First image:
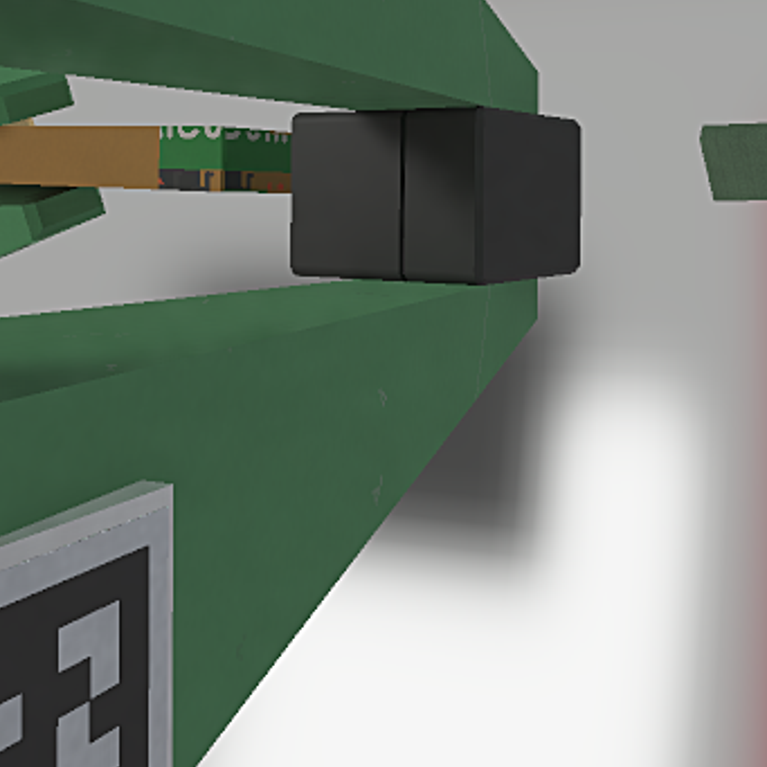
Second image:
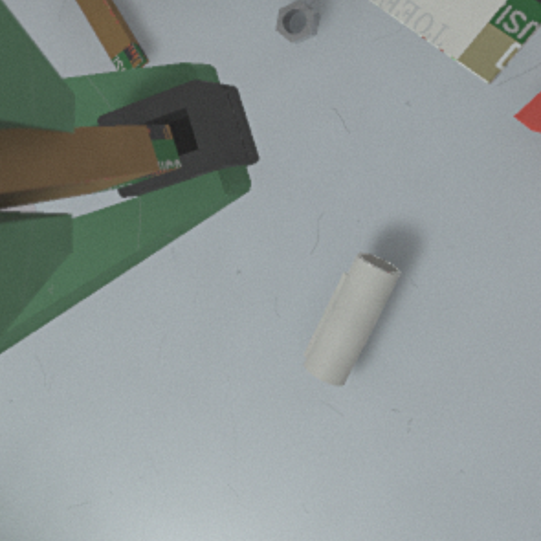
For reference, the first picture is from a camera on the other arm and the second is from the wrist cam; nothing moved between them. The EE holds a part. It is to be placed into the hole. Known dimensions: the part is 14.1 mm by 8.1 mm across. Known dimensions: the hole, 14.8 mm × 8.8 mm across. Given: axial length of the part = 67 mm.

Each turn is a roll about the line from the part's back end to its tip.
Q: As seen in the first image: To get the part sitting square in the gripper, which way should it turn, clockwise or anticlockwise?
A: anticlockwise
